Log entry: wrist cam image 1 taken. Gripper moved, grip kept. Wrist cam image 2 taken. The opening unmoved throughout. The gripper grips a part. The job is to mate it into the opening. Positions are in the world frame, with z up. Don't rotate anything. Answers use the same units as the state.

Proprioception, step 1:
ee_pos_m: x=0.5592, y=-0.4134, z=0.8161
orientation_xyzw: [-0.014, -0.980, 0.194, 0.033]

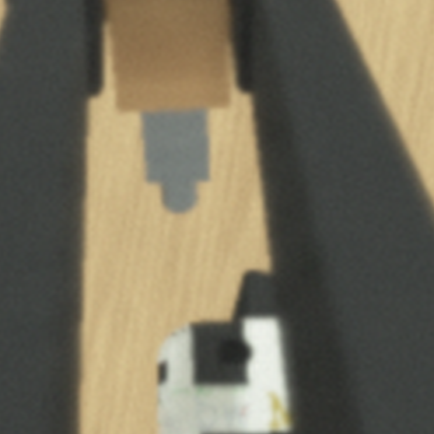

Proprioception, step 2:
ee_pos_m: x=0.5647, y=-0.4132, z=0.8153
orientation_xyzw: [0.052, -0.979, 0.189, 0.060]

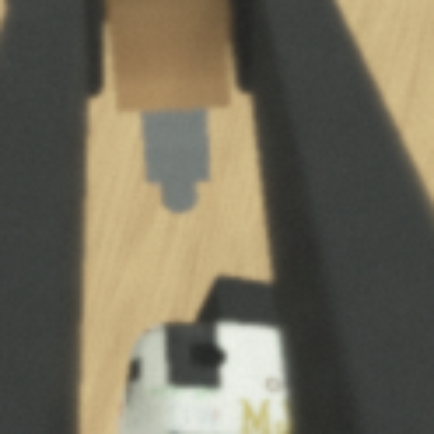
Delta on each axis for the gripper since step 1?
x=0.0055, y=0.0002, z=-0.0008
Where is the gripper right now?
x=0.5647, y=-0.4132, z=0.8153
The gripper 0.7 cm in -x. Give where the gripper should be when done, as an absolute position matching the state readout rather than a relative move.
x=0.5577, y=-0.4132, z=0.8153
